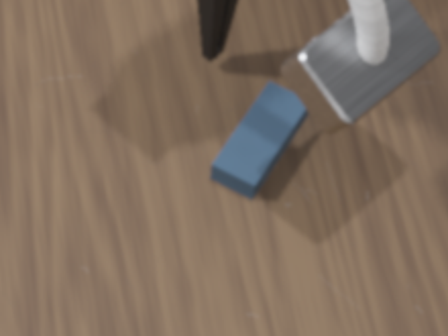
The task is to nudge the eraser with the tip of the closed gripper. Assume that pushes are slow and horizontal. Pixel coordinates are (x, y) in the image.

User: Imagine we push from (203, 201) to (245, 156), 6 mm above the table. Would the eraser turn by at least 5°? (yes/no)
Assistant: no
